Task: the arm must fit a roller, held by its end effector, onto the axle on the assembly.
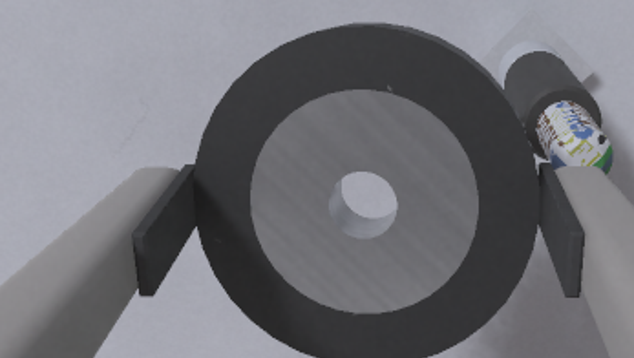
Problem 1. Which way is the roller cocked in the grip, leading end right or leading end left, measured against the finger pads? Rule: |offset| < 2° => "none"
right
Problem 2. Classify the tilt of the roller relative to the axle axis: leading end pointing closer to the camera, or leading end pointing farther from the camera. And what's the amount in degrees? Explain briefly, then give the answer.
Leading end at (372, 187)
10 mm back along its center line: (363, 205)
If it were straight, that would be at (369, 213)
The difference has a component of 9.6 px closer to the camera
At about 7.77 px/mm, that's 9.6 / 7.77 = 1.2 mm
Its back end leans asin(1.2 / 10) = 7° that way, so its leading end points farther from the camera
=> 7° farther
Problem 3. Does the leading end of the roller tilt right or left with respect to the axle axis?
right
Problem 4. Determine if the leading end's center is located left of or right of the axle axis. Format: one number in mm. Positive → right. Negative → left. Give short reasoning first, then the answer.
Leading end at (372, 187), axle at (584, 162)
Gap along the axis ≈ 2.9 mm
Pushed straight on, it lands at (373, 180)
Its miss has a component of 210.1 px left
Scale that way ≈ 7.51 px/mm
Offset = 210.1 / 7.51 = 28.0 mm
=> -28.0
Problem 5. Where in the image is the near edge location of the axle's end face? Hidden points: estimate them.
(581, 144)
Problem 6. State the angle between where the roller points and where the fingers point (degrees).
8
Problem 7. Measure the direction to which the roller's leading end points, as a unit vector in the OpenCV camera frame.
[0.11, -0.28, 0.95]
